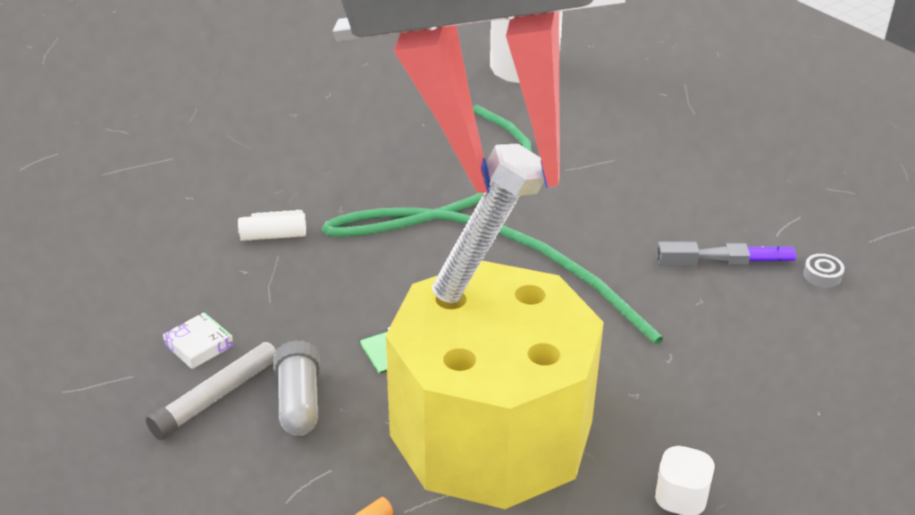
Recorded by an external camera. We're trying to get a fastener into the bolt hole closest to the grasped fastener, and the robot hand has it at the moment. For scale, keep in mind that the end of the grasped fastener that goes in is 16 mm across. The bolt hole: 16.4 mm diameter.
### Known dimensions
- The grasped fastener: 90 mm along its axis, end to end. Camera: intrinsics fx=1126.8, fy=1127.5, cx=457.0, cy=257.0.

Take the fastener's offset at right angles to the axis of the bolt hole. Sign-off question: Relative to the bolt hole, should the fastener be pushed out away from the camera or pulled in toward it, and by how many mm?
In toward the camera, 1 mm

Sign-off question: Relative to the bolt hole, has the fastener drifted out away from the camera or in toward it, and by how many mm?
Out away from the camera, 1 mm

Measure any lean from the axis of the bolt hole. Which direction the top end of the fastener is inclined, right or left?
It is inclined to the right.

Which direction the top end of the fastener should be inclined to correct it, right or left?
It should be inclined to the left.

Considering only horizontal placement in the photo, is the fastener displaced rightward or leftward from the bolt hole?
It's displaced leftward.

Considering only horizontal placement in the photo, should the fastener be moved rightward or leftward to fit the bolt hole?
It should be moved rightward.

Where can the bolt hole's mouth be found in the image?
(450, 299)

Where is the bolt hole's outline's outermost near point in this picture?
(451, 309)

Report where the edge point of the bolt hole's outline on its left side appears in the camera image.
(435, 299)

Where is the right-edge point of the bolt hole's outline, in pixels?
(466, 299)

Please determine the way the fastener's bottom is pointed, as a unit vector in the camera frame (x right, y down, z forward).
[-0.41, 0.73, 0.55]

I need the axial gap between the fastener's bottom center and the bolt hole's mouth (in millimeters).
3

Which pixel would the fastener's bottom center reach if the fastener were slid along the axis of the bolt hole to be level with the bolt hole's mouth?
(445, 297)

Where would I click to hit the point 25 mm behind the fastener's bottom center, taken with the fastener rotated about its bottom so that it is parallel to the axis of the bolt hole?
(445, 255)
